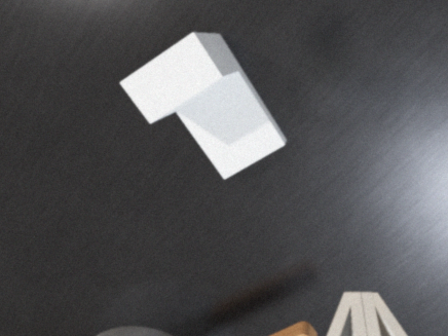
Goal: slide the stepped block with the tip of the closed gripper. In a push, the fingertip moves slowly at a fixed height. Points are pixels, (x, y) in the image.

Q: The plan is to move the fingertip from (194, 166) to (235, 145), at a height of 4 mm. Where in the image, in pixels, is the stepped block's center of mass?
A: (204, 94)

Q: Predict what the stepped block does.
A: It slides, and turns counterclockwise by about 25° (seen from above).
